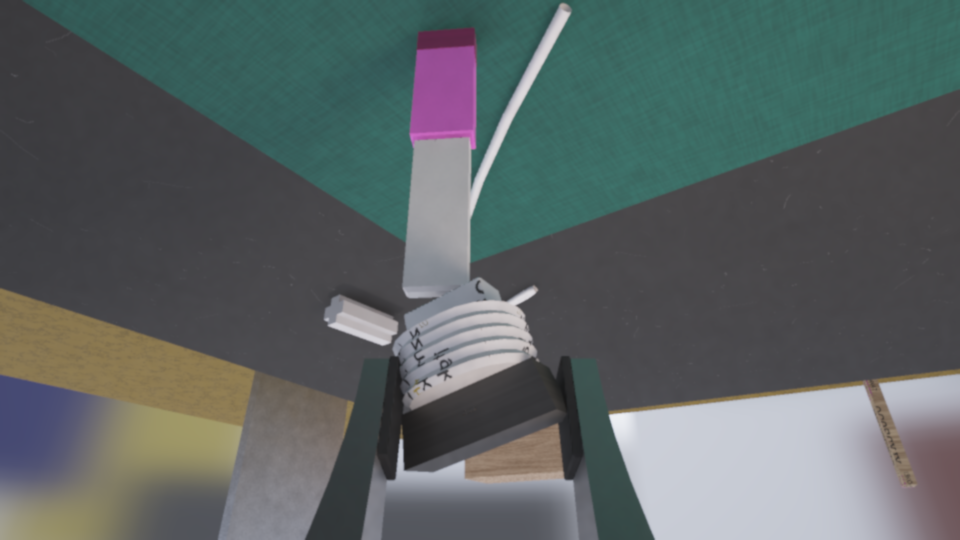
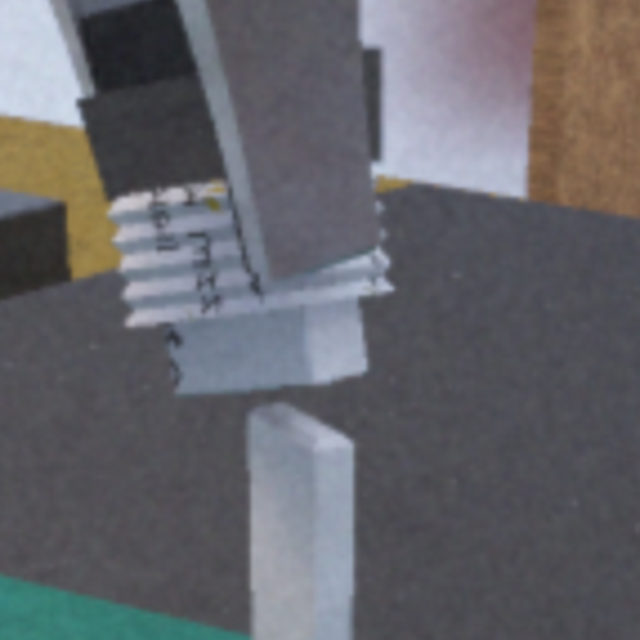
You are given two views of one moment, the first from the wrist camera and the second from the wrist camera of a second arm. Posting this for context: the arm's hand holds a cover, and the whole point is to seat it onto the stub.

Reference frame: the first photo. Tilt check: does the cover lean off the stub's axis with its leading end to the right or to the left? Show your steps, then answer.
Leading end at [451, 302]
30 mm back along its center line: [479, 406]
If it were straight, that would be at [448, 412]
The difference has a component of 30.9 px to the right
At about 4.02 px/mm, that's 30.9 / 4.02 = 7.7 mm
Its tail end leans asin(7.7 / 30) = 15° that way, so its leading end points to the left
Final answer: Left

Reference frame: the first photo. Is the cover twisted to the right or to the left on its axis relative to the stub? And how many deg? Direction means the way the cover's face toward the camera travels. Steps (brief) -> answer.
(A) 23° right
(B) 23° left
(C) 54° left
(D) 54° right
Across its leading end, its midline runs from [415, 321] to [489, 283]
Matched to the stub, that would run from [408, 315] to [494, 291]
So it's rolled about 23° to the left
Final answer: B

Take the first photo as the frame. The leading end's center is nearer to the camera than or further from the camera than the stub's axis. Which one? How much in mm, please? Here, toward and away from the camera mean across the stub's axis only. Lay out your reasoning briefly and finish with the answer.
The first photo: leading end at [451, 302], stub at [436, 294]
The second photo: leading end at [271, 385], stub at [300, 420]
Let g be the gap along the axis, d the offset away from the first photo's camera, and s the offset to the right in the first photo
s ≈ 4.3 mm
In the first photo it looks 2.2 mm out along the axis: 0.9 g + 0.44 d - 0.01 s = 2.2
In the second photo it looks -3.9 mm across the axis (right is positive): 0.94 d - 0.34 s = -3.9
Solving: g = 3.8 mm, d = -2.6 mm
Final answer: Nearer, 2.6 mm

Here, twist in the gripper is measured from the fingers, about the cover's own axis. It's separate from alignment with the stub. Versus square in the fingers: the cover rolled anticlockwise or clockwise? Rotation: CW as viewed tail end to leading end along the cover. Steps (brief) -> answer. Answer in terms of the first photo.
Across its leading end, its midline runs from [415, 321] to [489, 283]
Square in the fingers, that would run from [407, 313] to [494, 292]
So it's rolled about 28° anticlockwise
Final answer: Anticlockwise

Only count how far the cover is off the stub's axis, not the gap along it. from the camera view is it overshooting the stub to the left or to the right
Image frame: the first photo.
to the right

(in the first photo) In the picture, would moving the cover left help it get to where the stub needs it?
Yes

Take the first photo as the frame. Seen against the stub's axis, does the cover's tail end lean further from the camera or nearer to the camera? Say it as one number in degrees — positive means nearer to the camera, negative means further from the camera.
3

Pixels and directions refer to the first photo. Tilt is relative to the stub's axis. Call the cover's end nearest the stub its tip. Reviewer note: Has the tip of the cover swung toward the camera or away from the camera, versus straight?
The tip has swung 3° away from the camera.
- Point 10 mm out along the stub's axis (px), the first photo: [434, 326]
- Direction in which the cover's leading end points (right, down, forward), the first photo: [-0.26, -0.83, 0.50]
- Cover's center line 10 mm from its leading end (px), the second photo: [259, 308]
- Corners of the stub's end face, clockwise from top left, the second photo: [259, 405], [283, 402], [342, 434], [317, 439]
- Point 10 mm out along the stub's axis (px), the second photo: [299, 346]
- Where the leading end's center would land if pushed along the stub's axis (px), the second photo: [271, 412]
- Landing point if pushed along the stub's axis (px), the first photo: [451, 290]

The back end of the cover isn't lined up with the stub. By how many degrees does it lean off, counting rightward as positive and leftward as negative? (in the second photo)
-8°

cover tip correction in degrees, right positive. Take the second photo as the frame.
-8
